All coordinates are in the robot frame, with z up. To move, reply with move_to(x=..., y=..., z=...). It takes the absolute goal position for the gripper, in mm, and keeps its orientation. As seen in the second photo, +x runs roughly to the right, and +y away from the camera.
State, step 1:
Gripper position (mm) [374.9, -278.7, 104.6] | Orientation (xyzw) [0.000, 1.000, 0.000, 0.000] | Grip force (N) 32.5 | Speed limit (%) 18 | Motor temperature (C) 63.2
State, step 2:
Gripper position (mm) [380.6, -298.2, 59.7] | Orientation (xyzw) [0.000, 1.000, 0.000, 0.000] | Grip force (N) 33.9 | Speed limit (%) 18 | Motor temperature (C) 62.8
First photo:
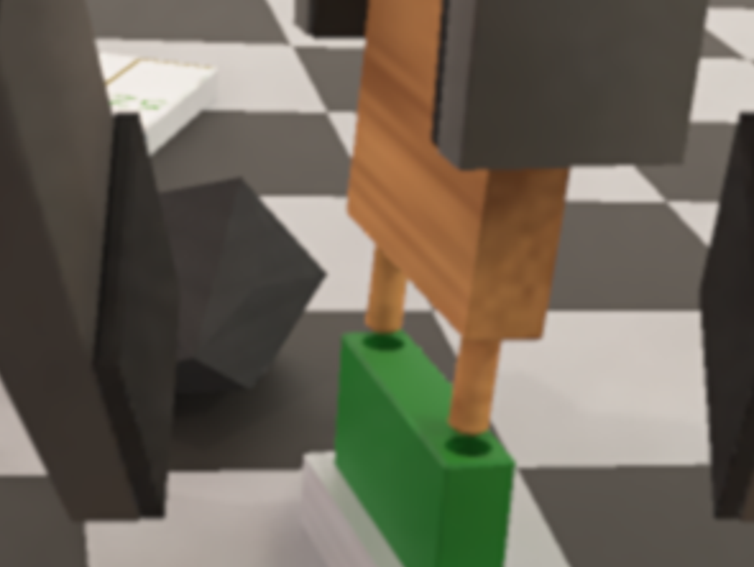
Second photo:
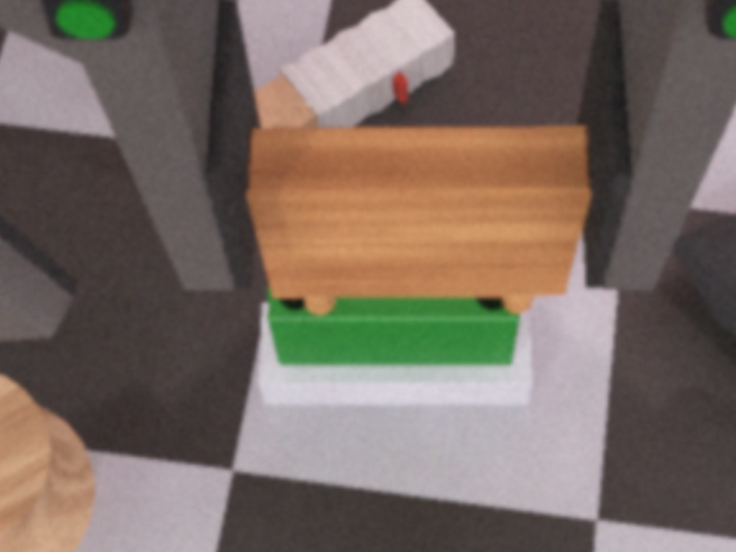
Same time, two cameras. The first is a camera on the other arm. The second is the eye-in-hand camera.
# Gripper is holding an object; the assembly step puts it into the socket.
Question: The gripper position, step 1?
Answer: [374.9, -278.7, 104.6]
